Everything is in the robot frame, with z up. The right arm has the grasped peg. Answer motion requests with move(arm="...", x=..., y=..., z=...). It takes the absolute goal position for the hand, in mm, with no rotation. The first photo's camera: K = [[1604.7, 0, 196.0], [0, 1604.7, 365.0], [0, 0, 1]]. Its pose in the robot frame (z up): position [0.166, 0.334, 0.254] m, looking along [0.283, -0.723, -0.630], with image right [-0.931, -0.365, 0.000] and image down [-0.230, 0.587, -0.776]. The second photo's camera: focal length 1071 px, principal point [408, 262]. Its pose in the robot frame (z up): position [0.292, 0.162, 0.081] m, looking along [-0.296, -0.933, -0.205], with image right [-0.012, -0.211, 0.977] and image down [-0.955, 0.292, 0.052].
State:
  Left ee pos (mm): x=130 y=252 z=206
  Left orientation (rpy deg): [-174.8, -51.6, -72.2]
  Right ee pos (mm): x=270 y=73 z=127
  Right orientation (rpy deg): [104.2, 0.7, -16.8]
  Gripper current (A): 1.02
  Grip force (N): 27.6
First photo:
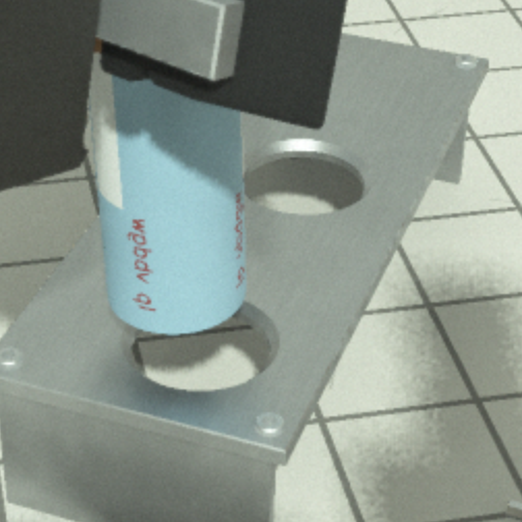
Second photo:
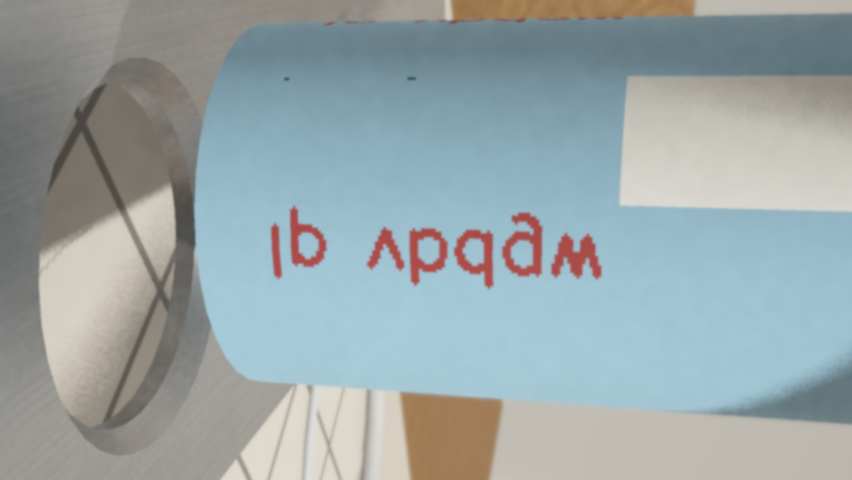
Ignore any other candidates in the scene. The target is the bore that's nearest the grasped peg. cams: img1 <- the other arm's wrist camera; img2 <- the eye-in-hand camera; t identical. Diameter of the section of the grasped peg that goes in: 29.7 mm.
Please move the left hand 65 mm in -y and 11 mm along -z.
move(arm="left", x=130, y=187, z=195)
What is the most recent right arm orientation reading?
[104.2, 0.7, -16.8]
